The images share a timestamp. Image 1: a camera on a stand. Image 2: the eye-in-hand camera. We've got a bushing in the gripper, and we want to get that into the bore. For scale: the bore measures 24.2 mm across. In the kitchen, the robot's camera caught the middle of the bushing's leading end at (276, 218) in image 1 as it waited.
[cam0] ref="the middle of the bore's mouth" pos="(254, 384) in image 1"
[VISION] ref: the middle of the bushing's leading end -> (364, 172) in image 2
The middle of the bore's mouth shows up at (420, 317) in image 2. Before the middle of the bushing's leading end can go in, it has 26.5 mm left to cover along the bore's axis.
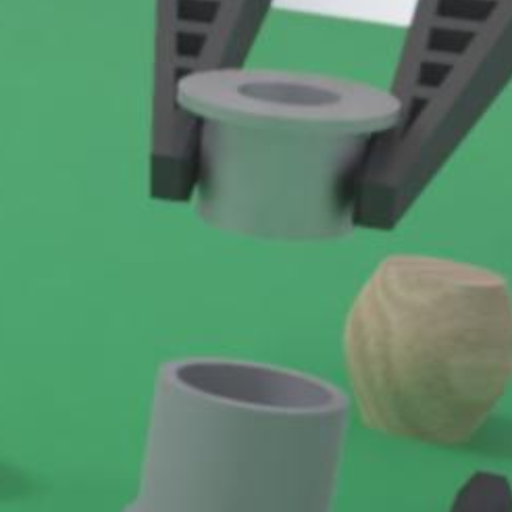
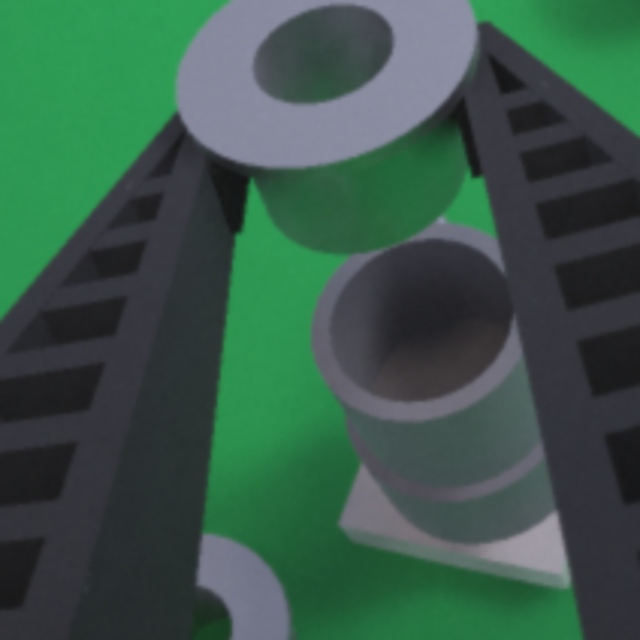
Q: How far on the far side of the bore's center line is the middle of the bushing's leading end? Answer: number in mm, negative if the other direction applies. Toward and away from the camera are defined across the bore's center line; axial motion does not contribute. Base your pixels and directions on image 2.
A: +4.4

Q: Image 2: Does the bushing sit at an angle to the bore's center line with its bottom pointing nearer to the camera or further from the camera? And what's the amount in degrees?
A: nearer, 5°

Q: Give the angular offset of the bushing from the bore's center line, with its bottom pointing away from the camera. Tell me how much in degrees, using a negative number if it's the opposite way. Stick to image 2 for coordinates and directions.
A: -5

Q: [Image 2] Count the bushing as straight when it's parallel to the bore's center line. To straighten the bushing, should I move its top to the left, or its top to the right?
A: Top to the left

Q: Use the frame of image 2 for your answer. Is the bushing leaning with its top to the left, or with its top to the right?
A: Top to the right
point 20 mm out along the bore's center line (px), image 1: (275, 256)
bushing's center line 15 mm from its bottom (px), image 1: (286, 119)
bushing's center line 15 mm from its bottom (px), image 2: (331, 78)
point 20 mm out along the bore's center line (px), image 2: (381, 235)
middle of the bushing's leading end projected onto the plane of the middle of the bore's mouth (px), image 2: (417, 288)
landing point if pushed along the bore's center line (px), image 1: (247, 390)
